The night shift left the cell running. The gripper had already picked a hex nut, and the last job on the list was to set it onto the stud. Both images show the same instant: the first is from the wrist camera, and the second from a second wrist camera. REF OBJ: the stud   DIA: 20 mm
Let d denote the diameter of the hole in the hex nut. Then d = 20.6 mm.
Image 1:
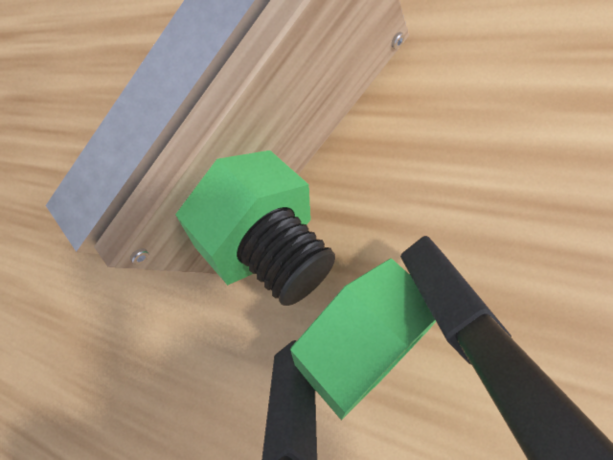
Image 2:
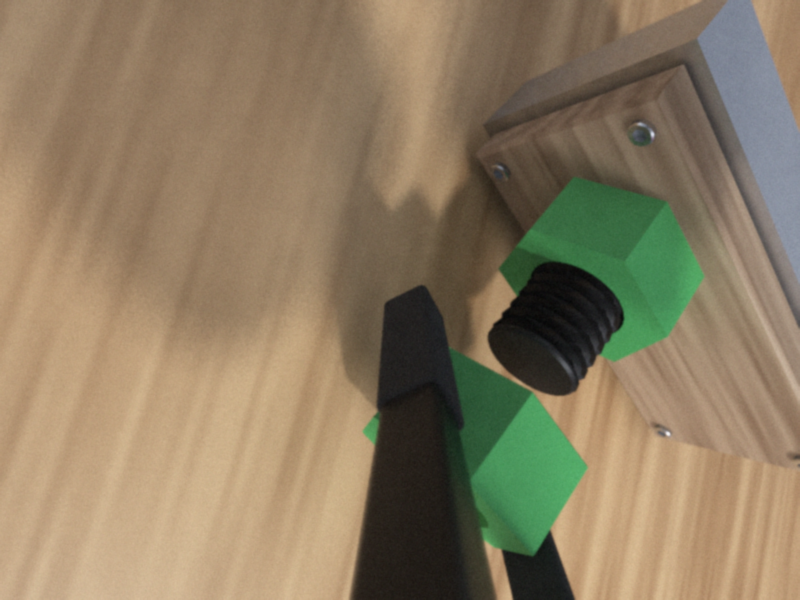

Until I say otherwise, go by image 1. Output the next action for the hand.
It's lined up and straight, so slide it straight on.
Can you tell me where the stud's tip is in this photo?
(309, 280)
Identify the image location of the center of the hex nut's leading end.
(341, 313)
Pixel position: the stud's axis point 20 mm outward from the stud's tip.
(365, 337)
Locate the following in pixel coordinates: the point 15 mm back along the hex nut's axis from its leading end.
(386, 359)
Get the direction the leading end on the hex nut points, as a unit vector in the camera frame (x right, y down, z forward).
[-0.67, -0.63, 0.39]
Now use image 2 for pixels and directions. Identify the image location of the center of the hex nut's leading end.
(493, 410)
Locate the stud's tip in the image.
(528, 363)
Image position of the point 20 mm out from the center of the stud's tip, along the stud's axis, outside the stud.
(467, 446)
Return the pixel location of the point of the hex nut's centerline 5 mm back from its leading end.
(478, 432)
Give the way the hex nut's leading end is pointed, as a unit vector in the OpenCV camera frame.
[0.62, -0.69, 0.37]
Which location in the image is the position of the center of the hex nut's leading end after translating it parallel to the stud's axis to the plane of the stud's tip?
(528, 363)
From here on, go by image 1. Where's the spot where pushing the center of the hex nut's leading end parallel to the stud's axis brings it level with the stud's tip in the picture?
(309, 280)
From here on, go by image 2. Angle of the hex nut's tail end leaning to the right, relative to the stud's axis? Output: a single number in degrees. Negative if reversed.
-0.2
